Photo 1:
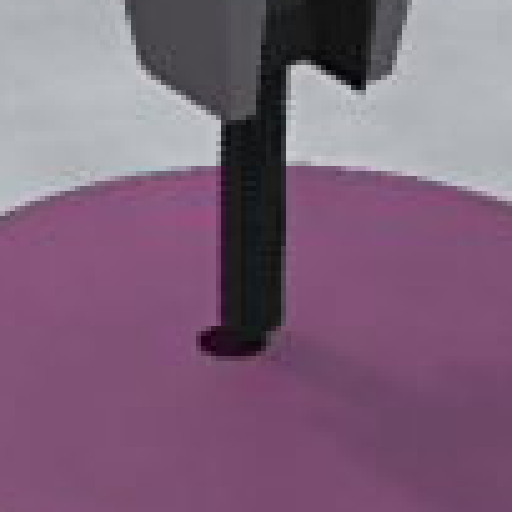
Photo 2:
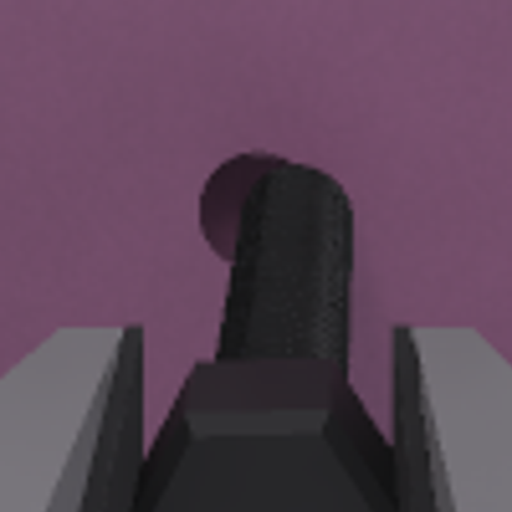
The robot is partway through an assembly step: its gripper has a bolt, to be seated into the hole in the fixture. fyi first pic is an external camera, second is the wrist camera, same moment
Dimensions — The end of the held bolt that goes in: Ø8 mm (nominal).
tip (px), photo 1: (251, 320)
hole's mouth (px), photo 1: (232, 341)
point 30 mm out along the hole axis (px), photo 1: (233, 113)
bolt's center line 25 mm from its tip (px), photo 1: (253, 135)
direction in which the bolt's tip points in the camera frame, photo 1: [-0.05, 0.81, 0.59]
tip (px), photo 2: (297, 217)
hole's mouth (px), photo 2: (258, 211)
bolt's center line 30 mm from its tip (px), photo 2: (275, 419)
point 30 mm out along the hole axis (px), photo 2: (236, 389)
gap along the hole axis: 2 mm
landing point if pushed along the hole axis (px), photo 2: (297, 208)
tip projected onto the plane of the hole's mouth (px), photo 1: (251, 334)
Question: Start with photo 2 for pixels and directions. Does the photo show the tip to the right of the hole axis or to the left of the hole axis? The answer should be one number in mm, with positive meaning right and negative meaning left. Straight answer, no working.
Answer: 3
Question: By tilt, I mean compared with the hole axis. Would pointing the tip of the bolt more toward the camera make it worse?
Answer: Yes
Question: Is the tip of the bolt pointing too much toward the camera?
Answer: Yes
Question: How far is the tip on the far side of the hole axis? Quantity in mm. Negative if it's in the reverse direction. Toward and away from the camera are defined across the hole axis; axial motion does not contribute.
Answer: 0
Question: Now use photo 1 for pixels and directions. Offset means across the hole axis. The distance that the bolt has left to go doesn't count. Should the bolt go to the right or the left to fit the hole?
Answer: It should go to the left.
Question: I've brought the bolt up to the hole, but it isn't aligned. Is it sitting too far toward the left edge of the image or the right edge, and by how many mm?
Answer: The right edge, 2 mm
